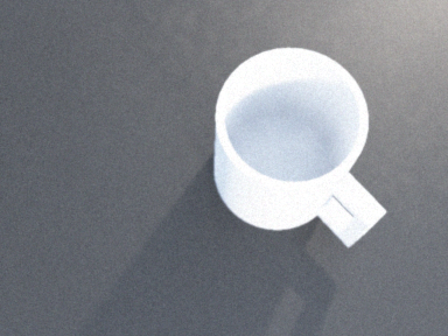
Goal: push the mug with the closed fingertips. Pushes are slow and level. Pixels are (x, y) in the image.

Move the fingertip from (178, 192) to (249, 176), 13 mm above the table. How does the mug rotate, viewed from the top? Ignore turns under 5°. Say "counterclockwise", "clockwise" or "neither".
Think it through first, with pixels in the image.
In the image, it goes mostly right.
The center of mass is at (288, 157). Projected to the push's height, it's at (284, 170).
The push's line passes through the center of mass.
Pushing right, through the center of mass, slides it with almost no turn.
Answer: neither
